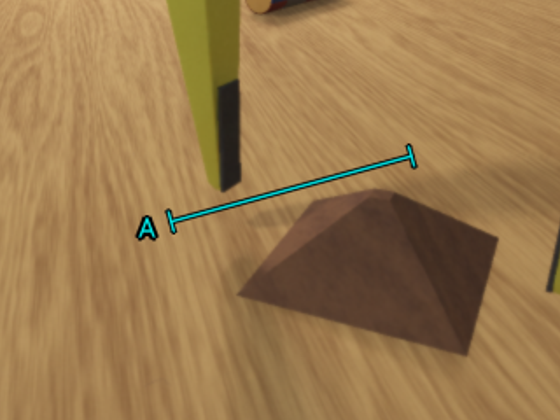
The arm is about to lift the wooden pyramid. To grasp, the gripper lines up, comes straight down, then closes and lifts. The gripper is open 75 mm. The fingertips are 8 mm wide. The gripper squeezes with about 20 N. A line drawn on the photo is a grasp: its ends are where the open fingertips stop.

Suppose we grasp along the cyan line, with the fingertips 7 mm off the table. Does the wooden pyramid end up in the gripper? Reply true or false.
false
